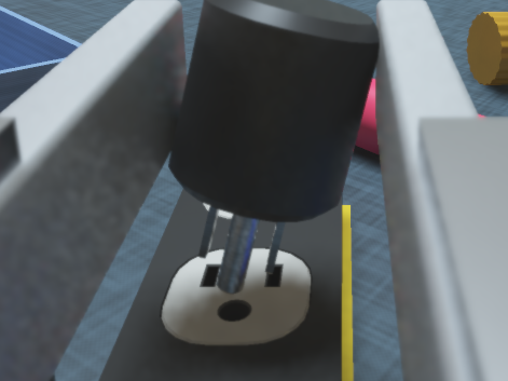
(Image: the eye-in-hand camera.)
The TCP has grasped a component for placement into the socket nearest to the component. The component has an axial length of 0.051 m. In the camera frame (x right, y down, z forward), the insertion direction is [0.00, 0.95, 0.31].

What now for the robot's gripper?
Tilt the component's rear end 15.1 degrees to the left and 4.7 degrees toward the viewer, pivoting on its leading end. Shift the component 0.8 mm to the right and 5.2 mm away from the viewer. Then guide it straight in.
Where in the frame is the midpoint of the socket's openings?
(238, 290)
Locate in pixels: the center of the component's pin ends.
(233, 272)
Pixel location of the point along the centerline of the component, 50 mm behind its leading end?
(296, 9)
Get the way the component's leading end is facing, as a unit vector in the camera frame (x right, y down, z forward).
[-0.24, 0.95, 0.18]
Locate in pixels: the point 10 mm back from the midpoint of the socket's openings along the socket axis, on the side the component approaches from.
(236, 246)
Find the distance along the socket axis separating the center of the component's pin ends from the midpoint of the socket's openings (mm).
7.9 mm
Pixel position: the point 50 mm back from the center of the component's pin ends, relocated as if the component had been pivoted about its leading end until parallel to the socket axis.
(219, 7)
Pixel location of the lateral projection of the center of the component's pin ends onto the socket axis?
(237, 255)
